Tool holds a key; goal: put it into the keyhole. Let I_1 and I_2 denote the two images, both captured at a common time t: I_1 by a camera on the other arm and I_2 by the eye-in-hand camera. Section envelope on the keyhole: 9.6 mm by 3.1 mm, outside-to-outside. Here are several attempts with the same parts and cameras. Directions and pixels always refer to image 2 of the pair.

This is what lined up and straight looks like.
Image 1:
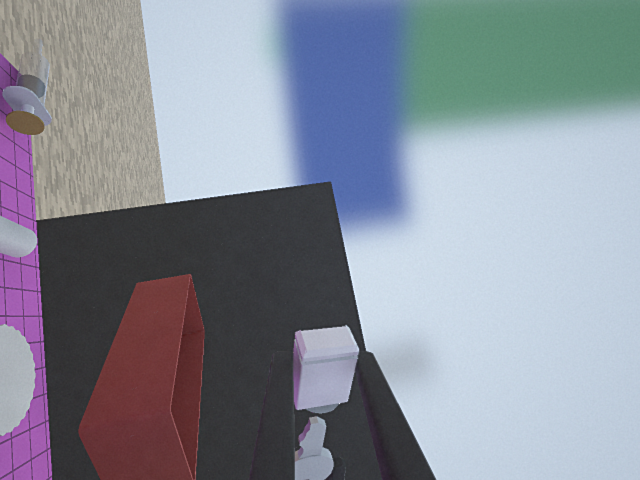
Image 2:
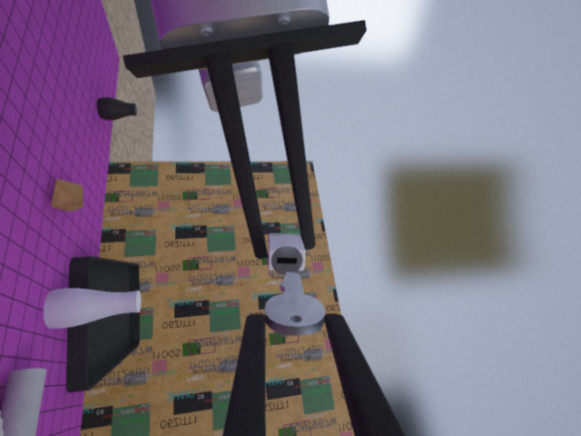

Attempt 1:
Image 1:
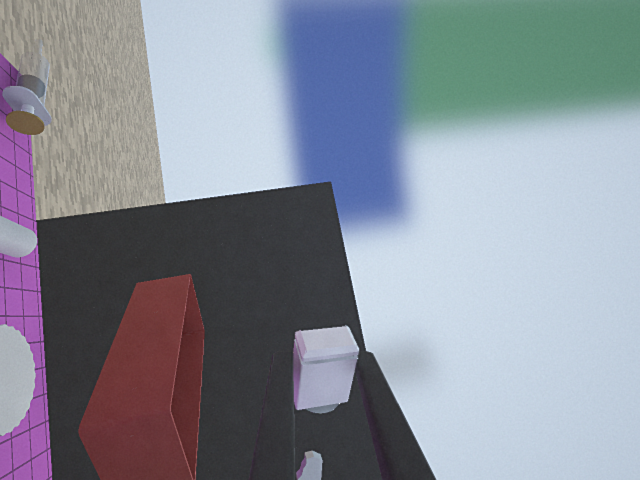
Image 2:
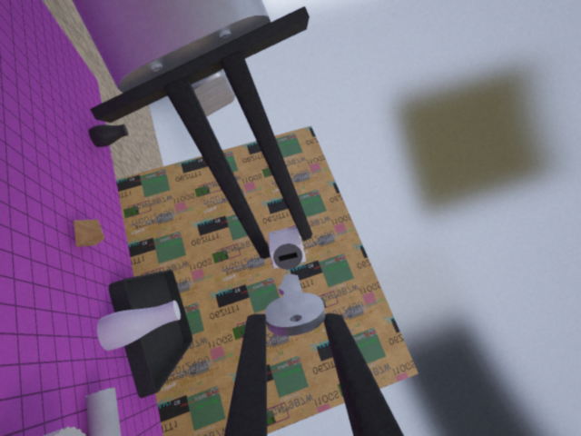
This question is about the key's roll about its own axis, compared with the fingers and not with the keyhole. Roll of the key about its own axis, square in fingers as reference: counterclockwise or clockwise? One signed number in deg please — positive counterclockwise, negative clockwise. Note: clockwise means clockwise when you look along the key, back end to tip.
12.6
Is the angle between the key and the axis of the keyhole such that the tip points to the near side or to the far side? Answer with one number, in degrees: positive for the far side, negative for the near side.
7.0
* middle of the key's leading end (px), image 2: x=287, y=277
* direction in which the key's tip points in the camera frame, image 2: [-0.10, -0.26, 0.96]

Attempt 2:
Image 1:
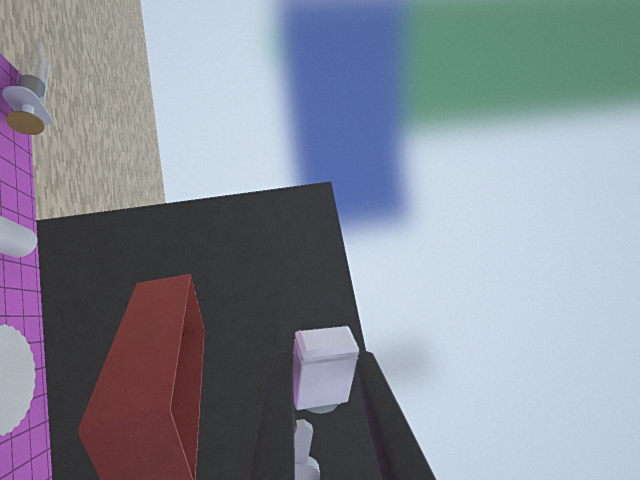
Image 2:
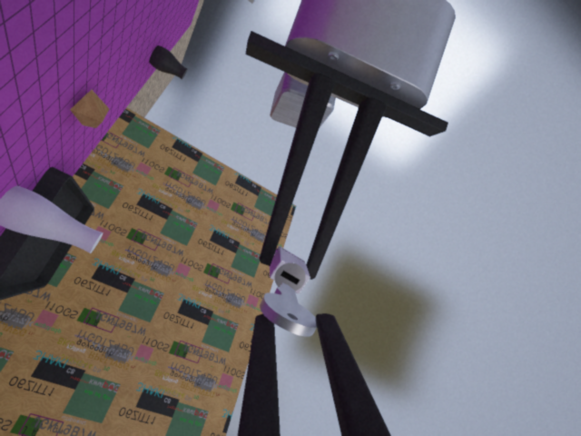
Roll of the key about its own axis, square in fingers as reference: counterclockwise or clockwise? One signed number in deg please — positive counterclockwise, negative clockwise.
-25.0
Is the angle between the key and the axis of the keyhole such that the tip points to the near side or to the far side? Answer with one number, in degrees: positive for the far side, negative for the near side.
5.3
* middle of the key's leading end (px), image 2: x=283, y=286
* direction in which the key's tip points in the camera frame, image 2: [-0.08, -0.13, 0.99]

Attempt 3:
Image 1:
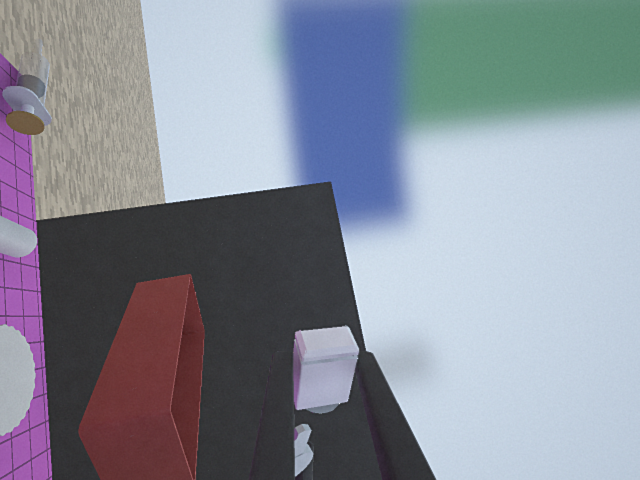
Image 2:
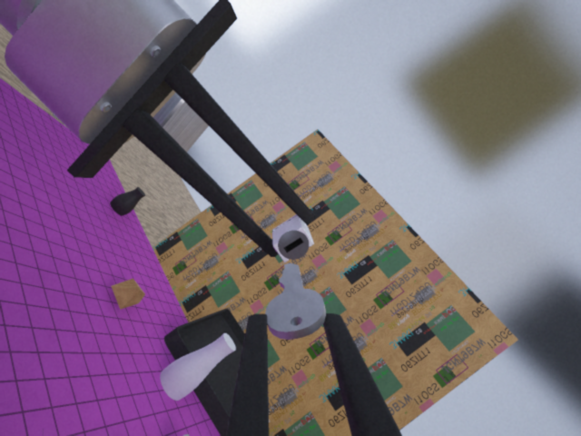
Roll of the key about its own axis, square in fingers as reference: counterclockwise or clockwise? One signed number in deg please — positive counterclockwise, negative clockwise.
15.9
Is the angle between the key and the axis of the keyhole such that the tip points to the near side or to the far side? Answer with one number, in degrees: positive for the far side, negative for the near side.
-7.8
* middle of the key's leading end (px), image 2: x=287, y=266
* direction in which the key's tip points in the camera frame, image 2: [-0.10, -0.42, 0.90]
